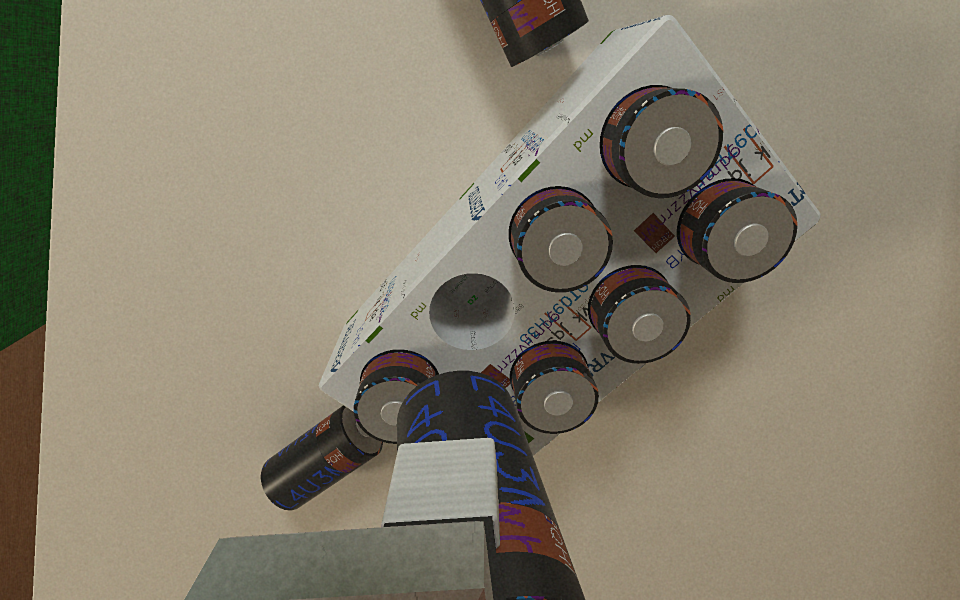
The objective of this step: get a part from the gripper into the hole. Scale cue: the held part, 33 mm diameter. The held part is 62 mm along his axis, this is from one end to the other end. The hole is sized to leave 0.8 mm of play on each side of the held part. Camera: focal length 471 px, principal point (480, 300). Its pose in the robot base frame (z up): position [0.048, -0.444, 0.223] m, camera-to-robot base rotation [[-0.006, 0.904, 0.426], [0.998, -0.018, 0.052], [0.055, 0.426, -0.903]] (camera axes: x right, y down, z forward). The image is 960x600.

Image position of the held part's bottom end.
(456, 418)

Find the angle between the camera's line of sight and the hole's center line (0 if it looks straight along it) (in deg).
26.9°

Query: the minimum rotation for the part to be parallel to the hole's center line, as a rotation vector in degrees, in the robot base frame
[6, -1, 0]

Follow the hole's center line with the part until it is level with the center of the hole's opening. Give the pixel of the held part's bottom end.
(454, 314)

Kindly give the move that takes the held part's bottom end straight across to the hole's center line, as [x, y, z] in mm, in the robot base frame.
[-0.6, 7.0, 0.0]

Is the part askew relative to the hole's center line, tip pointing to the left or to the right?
left

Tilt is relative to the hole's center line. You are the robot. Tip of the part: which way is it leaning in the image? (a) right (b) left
b

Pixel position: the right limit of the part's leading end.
(513, 411)

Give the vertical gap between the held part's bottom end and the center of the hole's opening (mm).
64.1 mm

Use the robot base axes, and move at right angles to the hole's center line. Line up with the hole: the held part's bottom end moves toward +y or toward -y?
+y

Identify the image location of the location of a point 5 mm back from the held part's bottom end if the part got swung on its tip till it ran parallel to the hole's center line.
(456, 431)

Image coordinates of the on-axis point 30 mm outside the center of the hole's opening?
(475, 352)

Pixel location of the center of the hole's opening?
(472, 313)

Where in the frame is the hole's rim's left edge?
(429, 315)

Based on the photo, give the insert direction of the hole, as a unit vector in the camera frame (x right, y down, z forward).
[-0.06, -0.43, 0.90]

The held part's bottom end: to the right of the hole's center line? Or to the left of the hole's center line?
left

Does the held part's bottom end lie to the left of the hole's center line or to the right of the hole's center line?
left

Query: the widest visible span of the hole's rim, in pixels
86 px

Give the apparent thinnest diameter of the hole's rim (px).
76 px

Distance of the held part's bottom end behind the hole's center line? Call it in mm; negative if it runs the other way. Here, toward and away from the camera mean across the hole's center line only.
0.3

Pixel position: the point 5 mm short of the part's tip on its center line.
(458, 431)

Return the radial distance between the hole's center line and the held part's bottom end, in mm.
7.0 mm
